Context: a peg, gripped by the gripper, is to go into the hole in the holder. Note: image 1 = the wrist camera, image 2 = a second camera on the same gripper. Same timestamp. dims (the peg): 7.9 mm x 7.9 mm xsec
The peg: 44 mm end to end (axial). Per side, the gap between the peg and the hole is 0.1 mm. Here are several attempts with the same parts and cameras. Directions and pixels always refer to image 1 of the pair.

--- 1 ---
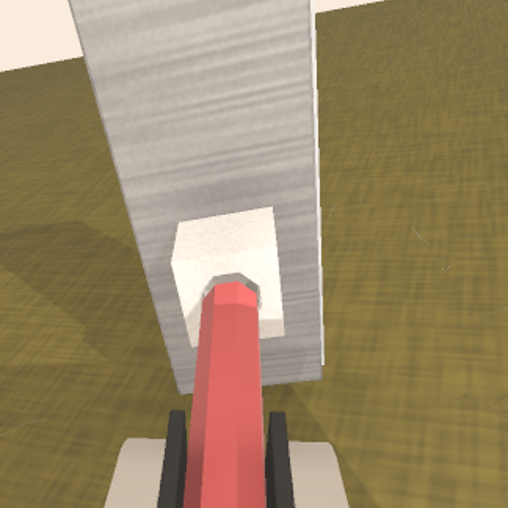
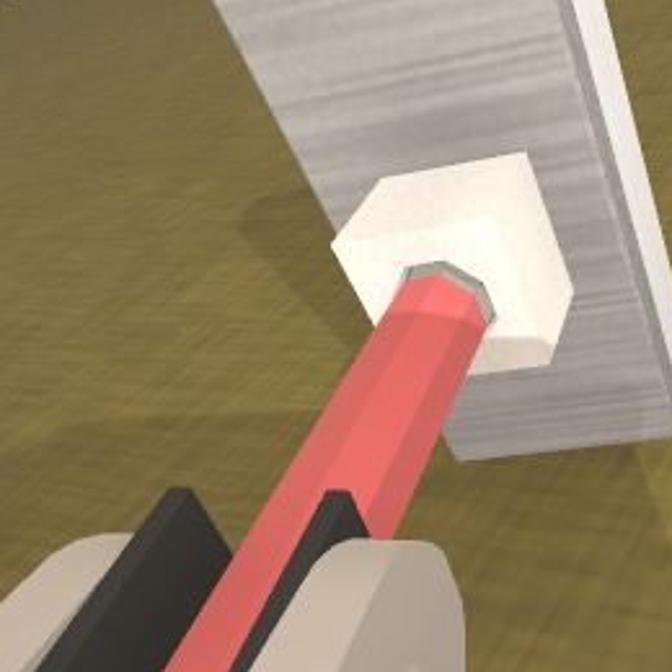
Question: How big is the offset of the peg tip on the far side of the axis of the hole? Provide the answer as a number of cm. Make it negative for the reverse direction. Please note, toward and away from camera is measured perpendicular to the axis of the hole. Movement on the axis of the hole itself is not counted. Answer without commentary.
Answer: 0.0

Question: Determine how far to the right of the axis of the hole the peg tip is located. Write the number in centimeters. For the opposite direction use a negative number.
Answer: 0.0
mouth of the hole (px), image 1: (230, 301)

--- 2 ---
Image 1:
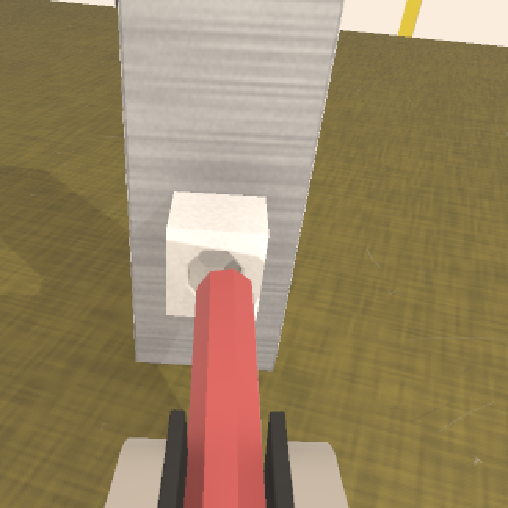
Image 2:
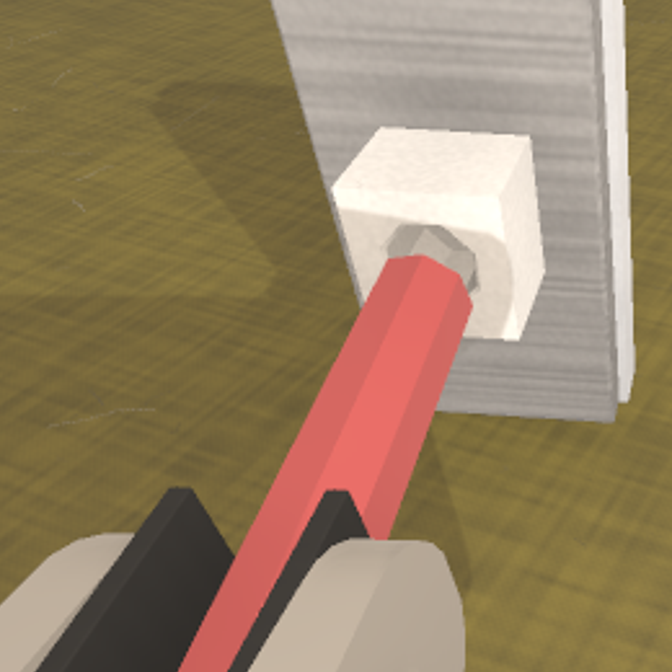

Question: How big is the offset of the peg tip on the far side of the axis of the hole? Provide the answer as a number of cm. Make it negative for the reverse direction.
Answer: -0.1

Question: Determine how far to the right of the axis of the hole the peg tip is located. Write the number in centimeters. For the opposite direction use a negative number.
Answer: 0.2
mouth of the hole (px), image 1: (214, 277)

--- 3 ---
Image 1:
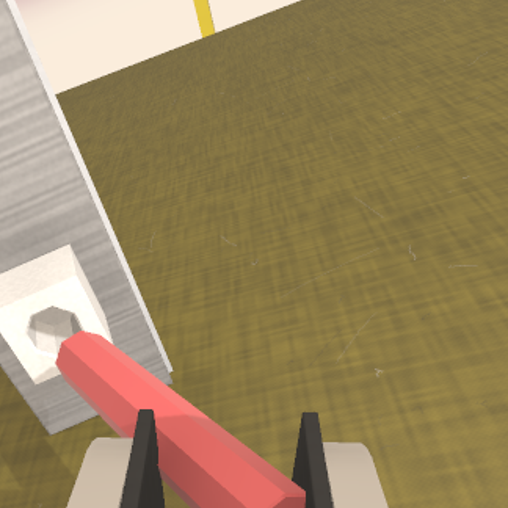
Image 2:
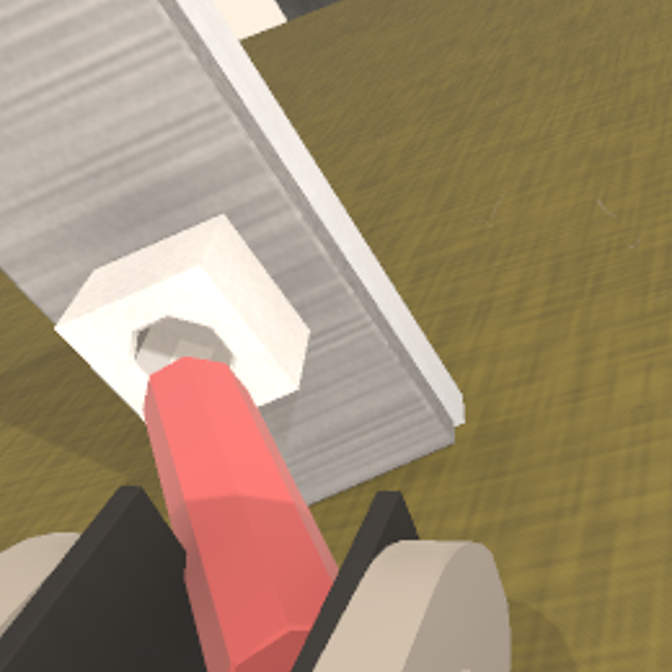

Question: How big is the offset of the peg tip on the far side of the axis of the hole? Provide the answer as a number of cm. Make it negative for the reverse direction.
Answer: -0.1

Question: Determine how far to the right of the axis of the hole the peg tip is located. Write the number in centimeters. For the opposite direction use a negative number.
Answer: 0.4
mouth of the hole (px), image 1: (54, 333)

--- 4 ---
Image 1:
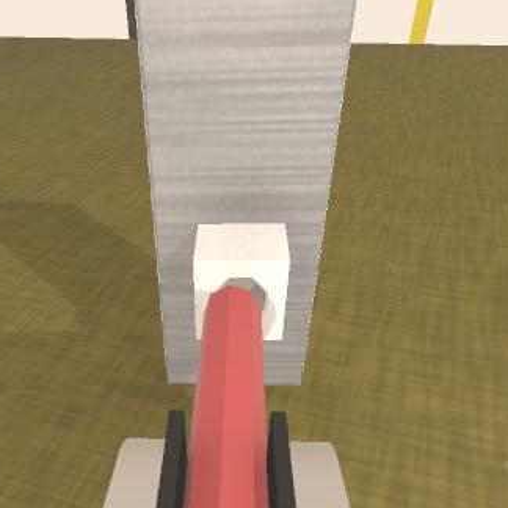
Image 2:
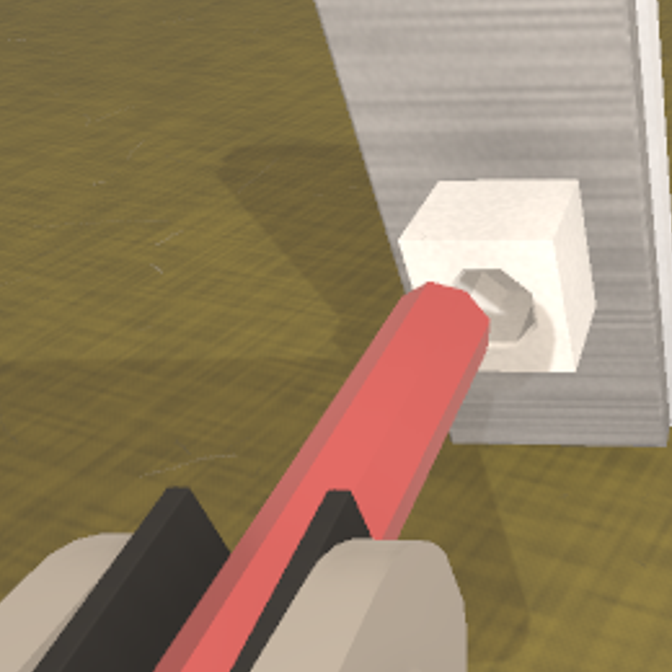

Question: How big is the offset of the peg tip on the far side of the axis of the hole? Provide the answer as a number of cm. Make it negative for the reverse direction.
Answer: -0.4

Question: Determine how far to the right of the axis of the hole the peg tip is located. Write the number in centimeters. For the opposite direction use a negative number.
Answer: -0.1
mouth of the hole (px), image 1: (239, 302)
